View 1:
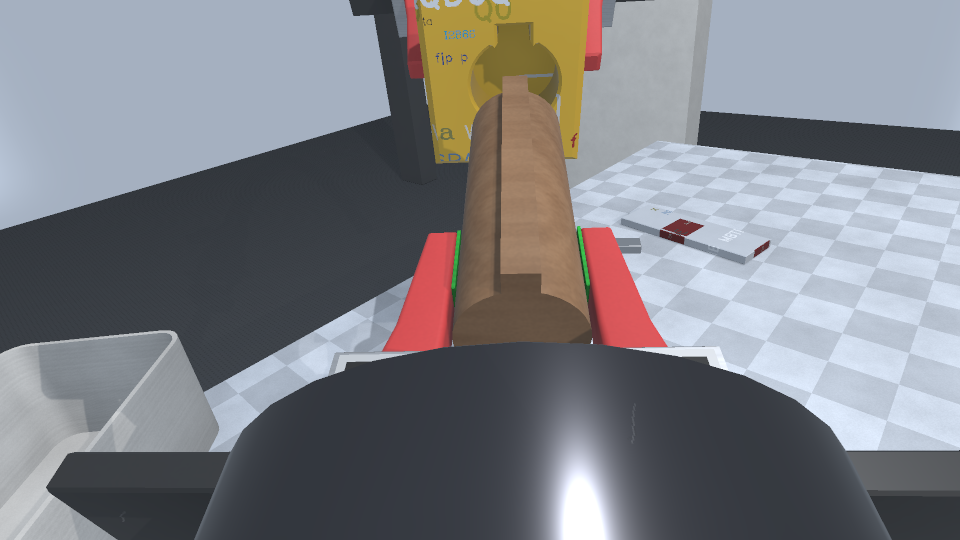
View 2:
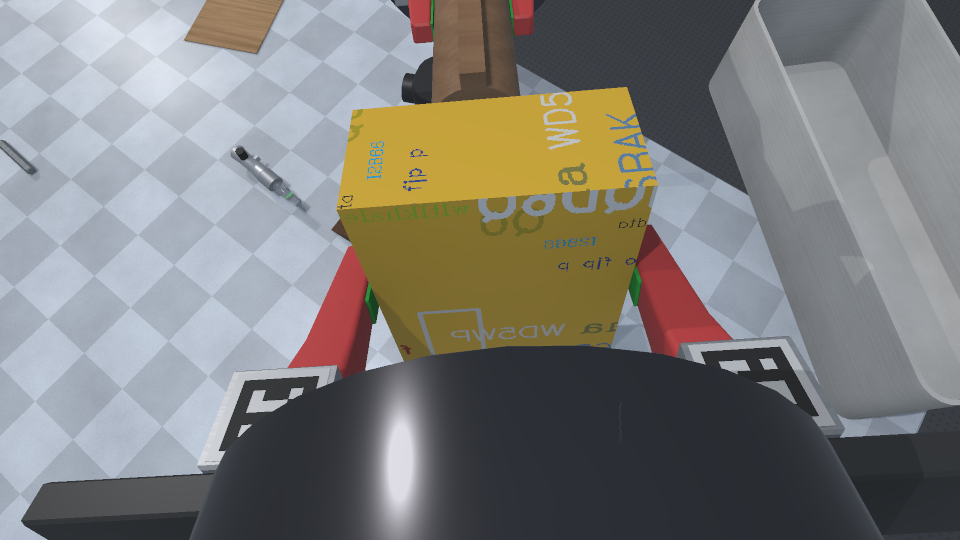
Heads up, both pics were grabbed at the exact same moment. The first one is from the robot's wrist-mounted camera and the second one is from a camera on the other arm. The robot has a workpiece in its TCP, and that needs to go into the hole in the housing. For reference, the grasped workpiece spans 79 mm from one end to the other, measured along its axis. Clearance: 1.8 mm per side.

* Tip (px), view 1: (515, 132)
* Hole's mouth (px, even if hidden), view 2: (480, 200)
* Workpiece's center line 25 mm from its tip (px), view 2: (474, 73)
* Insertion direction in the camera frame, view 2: [0.04, 0.82, -0.58]
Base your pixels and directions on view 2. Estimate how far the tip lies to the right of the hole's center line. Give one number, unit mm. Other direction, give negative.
0.1
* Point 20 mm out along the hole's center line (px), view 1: (515, 113)
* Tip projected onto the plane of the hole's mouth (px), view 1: (514, 89)
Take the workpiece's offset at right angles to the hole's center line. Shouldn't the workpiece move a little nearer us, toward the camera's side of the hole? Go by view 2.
Yes
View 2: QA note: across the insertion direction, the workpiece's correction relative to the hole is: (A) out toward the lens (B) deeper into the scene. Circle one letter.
A
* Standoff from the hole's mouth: 29.3 mm
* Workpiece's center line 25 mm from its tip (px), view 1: (516, 179)
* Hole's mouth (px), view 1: (514, 85)
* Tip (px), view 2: (477, 126)
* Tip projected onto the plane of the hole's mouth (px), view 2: (481, 204)
